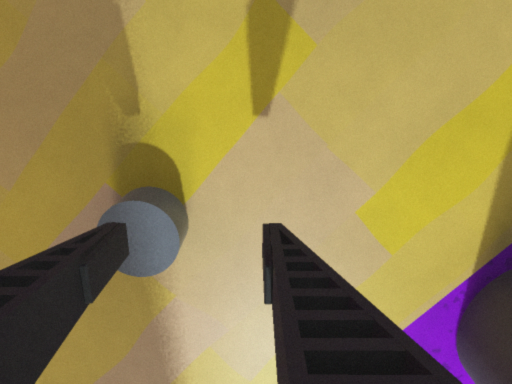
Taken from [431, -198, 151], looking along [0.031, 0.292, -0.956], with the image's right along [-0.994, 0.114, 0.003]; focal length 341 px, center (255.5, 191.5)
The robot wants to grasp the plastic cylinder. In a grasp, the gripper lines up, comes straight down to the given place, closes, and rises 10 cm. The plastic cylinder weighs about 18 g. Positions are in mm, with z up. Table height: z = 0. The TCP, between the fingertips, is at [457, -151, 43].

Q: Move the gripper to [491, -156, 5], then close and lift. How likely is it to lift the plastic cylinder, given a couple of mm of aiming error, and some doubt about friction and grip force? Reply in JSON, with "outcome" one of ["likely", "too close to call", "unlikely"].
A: {"outcome": "too close to call"}

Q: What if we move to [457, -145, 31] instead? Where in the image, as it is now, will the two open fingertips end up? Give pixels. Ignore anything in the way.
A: [143, 238] and [263, 239]

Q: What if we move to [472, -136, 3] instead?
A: [133, 233] and [231, 233]

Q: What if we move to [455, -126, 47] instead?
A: [146, 307] and [276, 308]

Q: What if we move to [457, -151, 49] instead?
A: [121, 246] and [262, 246]
